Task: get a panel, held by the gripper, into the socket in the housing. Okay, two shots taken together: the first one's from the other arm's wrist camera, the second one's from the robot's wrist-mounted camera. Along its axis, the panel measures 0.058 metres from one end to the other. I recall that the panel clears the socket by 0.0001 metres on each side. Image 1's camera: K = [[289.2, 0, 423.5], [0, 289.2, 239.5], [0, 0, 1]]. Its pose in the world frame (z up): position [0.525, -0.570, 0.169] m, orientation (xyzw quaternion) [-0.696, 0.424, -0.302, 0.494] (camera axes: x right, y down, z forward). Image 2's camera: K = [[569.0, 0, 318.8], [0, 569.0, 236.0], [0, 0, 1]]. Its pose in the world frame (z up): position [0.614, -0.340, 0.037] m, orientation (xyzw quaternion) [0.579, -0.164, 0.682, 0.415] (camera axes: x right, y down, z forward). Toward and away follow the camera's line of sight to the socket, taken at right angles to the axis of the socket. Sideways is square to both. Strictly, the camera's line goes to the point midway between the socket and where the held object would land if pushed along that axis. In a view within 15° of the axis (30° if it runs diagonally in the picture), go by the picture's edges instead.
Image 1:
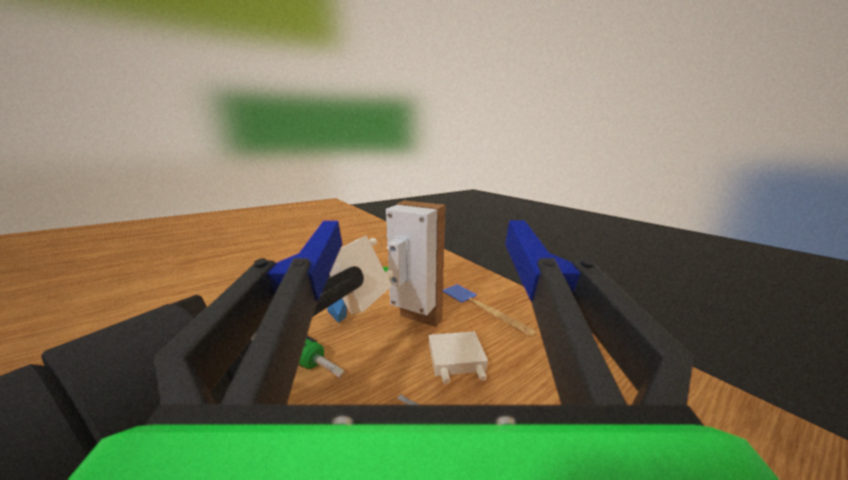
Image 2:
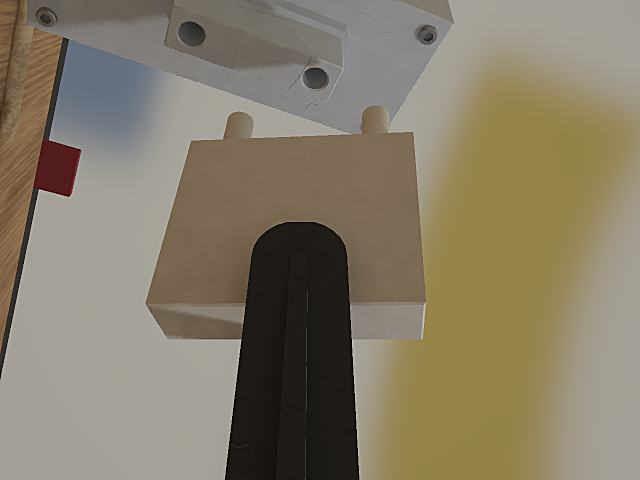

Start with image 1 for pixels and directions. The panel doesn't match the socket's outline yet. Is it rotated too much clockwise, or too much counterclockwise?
It's rotated too much counterclockwise.
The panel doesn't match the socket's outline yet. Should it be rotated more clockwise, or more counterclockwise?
It should be rotated more clockwise.
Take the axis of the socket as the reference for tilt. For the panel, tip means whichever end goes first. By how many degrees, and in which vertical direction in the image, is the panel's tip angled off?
3° up
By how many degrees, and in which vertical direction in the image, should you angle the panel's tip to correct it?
3° down
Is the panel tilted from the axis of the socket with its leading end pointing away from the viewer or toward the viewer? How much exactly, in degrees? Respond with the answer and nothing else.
away, 2 degrees
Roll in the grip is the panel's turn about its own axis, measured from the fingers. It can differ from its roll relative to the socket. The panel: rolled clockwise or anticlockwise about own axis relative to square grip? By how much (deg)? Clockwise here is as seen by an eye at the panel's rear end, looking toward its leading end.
anticlockwise, 5 degrees
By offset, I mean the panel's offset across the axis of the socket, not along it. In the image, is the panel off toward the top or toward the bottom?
Top
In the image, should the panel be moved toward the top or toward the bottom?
Bottom
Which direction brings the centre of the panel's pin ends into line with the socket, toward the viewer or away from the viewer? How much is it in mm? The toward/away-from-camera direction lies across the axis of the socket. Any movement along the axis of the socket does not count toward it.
away, 8.9 mm
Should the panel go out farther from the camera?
Yes
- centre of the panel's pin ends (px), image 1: (382,257)
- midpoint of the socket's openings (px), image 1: (393,265)
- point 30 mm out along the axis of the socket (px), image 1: (375,277)
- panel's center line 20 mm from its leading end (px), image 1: (370,265)
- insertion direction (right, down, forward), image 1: [0.46, -0.29, 0.84]
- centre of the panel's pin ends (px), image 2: (307,117)
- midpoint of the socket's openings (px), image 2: (255,57)
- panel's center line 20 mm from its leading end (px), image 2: (301,175)
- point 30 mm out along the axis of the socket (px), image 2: (243,131)
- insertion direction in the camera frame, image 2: [0.02, -0.76, 0.65]
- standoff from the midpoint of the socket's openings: 17.5 mm
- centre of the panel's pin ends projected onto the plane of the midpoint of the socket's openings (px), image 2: (309,76)
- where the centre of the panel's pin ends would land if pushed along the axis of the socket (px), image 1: (392,251)
